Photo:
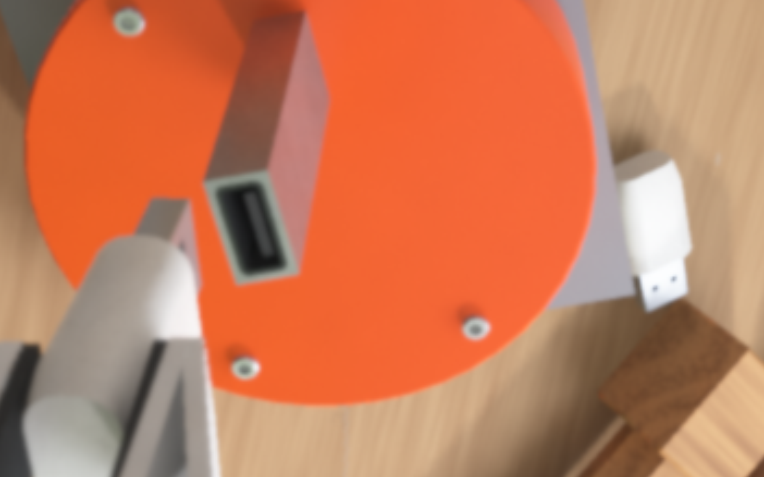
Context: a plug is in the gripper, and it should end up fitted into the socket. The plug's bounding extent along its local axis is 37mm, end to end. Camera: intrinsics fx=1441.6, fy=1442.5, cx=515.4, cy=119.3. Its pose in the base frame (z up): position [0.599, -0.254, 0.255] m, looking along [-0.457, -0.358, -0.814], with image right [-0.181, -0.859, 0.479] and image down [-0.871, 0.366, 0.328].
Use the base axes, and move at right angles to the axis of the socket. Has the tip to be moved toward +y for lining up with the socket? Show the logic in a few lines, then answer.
Move to the right ≈ 8.2 mm, along [-0.48, -0.78, 0.40]
Move further from the camera ≈ 8.2 mm, along [-0.88, 0.43, -0.22]
y: 8.2 × -0.78 + 8.2 × 0.43 = -2.9 mm
Final answer: no
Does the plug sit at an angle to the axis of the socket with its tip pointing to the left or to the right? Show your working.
Tip at (176, 241)
30 mm back along its center line: (101, 411)
If it were straight, that would be at (122, 409)
The difference has a component of 20.2 px to the left
At about 10.72 px/mm, that's 20.2 / 10.72 = 1.9 mm
Its back end leans asin(1.9 / 30) = 4° that way, so its tip points to the right
Final answer: right
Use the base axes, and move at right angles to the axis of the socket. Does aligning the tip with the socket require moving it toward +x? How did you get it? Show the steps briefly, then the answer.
Move to the right ≈ 8.2 mm, along [-0.48, -0.78, 0.40]
Move further from the camera ≈ 8.2 mm, along [-0.88, 0.43, -0.22]
x: 8.2 × -0.48 + 8.2 × -0.88 = -11.2 mm
Final answer: no
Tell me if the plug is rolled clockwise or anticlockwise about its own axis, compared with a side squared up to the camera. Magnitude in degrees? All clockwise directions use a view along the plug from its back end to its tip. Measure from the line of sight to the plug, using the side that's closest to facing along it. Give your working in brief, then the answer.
Across its tip, its midline runs from (157, 241) to (196, 242)
Square to the camera, that would run from (158, 234) to (195, 249)
So it's rolled about 26° anticlockwise
Final answer: anticlockwise, 26°
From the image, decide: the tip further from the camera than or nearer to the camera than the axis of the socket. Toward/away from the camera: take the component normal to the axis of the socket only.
nearer
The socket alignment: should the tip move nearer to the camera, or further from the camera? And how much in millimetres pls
further, 8.2 mm
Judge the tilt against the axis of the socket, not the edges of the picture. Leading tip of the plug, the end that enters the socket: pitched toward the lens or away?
Toward the lens
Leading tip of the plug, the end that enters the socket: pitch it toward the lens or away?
Away
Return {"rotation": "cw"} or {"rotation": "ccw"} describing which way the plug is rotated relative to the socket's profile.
{"rotation": "cw"}
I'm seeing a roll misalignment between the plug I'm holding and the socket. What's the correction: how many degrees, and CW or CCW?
10° CCW
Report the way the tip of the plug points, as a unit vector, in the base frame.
[0.00, -0.52, -0.86]
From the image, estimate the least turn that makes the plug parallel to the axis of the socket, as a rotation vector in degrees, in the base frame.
[4, 0, 0]
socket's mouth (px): (251, 229)
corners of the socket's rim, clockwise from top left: (219, 191), (257, 184), (282, 265), (245, 272)
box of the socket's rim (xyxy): [219, 184, 282, 272]
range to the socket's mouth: 19.0 cm
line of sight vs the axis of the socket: 32°
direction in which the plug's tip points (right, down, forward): [0.03, -0.47, 0.88]
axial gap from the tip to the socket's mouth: 19.4 mm
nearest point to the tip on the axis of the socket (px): (230, 316)
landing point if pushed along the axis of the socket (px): (203, 159)
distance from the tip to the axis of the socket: 11.6 mm
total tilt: 4°
